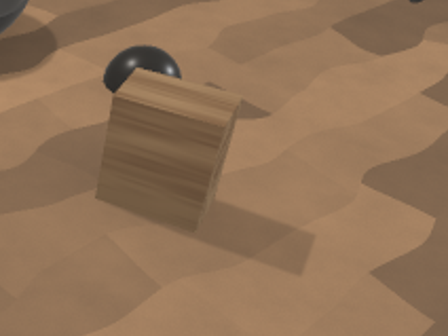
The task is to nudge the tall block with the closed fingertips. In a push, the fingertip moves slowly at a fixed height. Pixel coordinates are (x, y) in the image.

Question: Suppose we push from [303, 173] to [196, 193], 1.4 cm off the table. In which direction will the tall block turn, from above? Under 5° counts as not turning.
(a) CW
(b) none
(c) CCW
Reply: a
